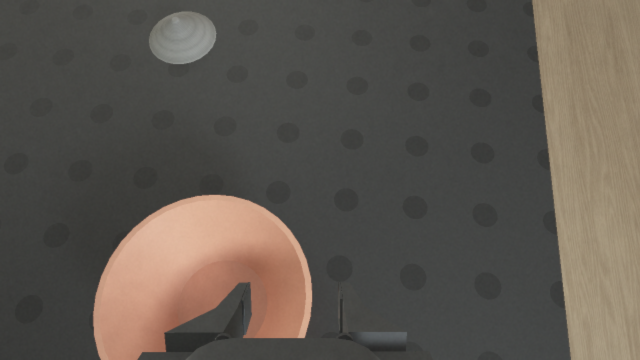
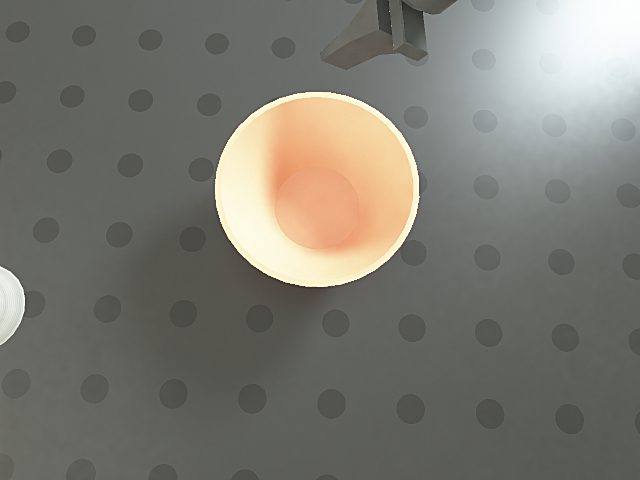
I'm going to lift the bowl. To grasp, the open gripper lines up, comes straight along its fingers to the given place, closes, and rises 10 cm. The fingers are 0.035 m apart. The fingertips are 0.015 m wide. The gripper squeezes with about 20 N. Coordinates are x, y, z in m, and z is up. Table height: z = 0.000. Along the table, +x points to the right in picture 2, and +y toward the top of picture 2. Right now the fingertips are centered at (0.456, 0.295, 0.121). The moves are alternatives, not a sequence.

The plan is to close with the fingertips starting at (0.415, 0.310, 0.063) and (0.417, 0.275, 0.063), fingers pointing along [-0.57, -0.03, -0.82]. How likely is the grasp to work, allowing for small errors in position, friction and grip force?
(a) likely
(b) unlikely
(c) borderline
b

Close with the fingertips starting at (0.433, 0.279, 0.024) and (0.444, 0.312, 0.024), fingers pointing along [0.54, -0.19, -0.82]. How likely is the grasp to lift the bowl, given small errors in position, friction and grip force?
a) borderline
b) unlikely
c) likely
b
